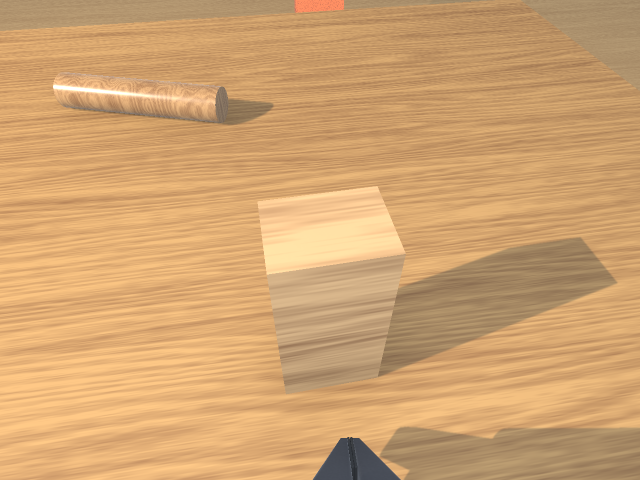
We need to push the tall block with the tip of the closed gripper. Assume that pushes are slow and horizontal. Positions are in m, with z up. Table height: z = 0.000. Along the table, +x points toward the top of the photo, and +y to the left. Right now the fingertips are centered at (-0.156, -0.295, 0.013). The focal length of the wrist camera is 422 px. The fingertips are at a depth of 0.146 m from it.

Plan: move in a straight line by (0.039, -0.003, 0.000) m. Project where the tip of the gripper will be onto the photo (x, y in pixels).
(352, 347)

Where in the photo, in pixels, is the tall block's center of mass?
(326, 302)

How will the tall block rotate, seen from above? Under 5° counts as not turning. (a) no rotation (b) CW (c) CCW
c

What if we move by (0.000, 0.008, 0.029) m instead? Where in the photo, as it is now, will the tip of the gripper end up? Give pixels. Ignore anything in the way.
(329, 421)
